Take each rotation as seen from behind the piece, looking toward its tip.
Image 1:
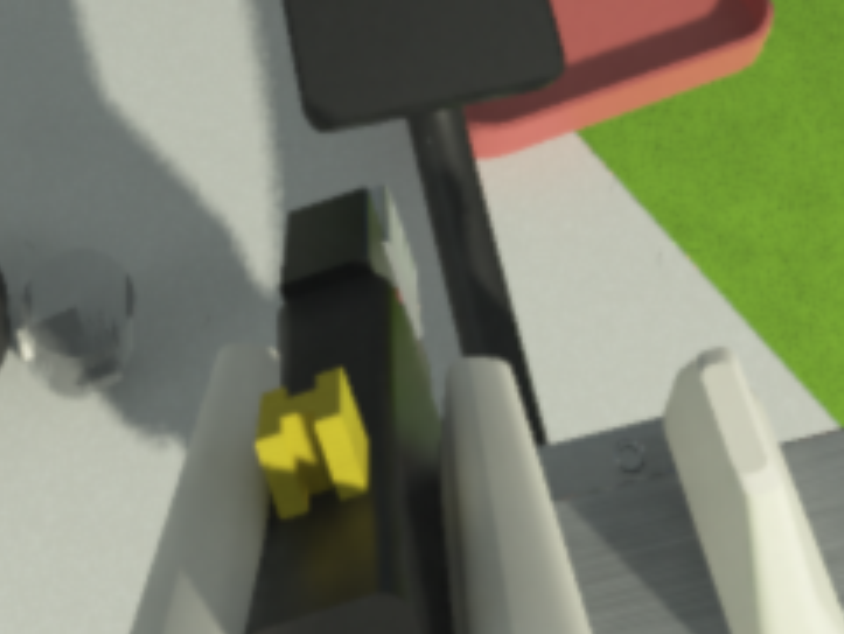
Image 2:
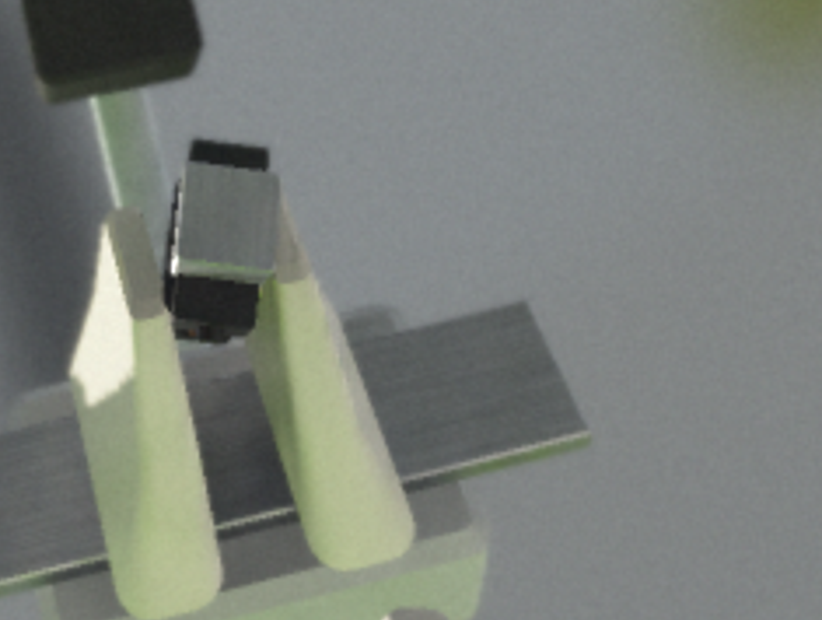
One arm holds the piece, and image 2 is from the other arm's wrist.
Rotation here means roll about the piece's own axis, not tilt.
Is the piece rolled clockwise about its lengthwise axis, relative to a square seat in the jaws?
no
